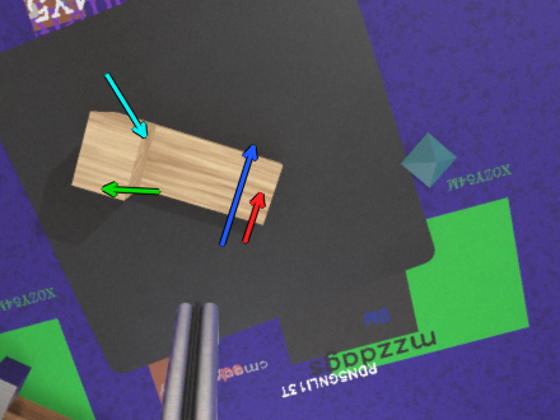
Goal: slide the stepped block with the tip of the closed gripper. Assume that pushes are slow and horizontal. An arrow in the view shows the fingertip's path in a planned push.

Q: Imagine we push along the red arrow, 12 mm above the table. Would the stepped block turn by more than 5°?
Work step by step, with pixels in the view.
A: The push goes from (245, 241) to (260, 194).
In the view, it goes mostly up.
The center of mass is at (161, 162).
The push's line passes right of the center of mass.
Pushing up, right of the center of mass, turns it counterclockwise.
Answer: Yes.
